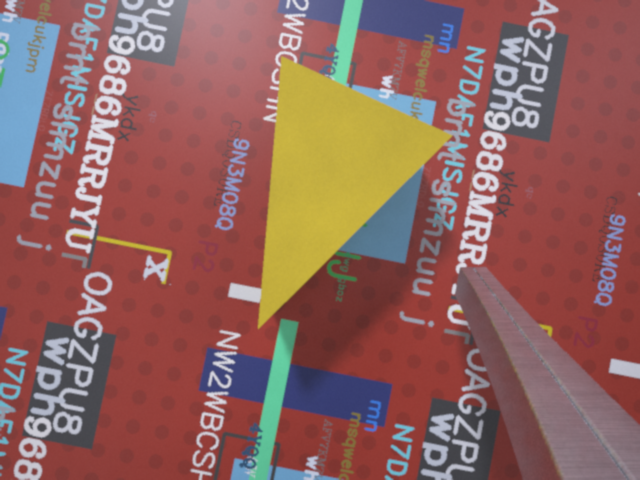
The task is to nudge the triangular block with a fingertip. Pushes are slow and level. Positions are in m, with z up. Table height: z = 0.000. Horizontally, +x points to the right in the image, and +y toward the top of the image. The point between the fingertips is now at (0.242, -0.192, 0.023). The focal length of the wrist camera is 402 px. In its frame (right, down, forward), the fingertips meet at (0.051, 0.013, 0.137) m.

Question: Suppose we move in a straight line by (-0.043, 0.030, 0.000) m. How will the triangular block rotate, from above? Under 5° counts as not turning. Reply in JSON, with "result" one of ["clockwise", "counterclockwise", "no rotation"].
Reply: {"result": "no rotation"}
